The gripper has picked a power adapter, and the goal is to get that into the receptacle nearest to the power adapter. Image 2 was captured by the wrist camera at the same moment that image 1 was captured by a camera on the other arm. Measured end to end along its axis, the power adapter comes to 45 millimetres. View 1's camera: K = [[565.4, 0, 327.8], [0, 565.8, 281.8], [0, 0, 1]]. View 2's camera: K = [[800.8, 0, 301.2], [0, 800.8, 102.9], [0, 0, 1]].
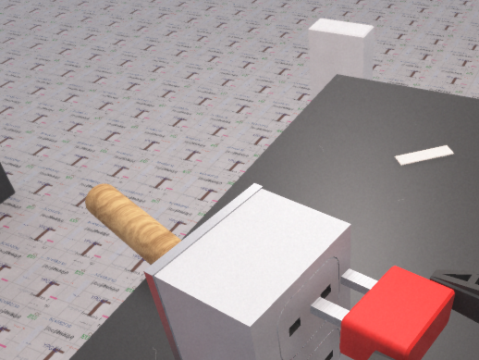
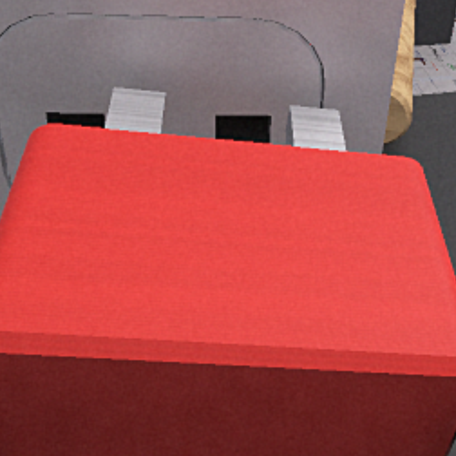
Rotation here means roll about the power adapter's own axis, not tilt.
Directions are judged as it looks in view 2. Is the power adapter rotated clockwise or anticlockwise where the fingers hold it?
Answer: Clockwise
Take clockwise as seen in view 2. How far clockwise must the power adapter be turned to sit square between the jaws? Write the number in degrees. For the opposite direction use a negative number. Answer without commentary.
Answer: -6
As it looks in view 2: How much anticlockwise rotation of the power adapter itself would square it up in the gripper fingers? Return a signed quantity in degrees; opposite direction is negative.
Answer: 6
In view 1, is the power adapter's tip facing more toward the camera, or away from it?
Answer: Away
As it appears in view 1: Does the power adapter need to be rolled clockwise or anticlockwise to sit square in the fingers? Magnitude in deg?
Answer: 6° anticlockwise
